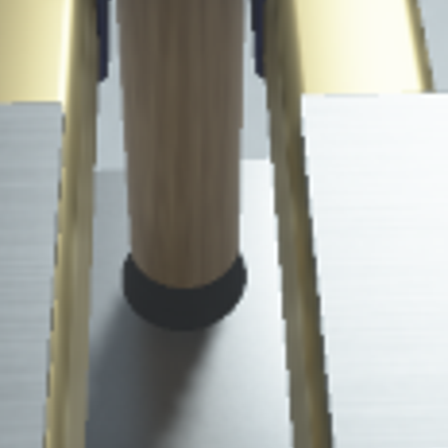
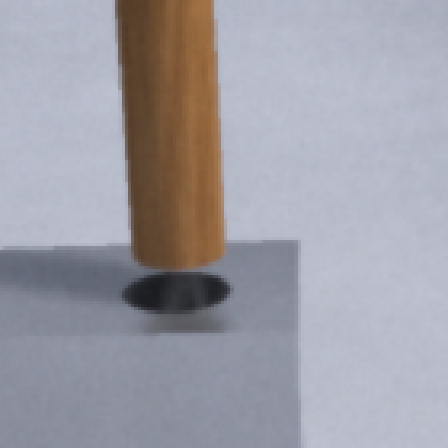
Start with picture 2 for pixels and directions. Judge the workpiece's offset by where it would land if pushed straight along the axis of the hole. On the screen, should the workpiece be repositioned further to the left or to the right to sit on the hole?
It should be repositioned further to the left.
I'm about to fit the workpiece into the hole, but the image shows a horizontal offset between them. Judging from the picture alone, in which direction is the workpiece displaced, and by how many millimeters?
Right, 1 mm.
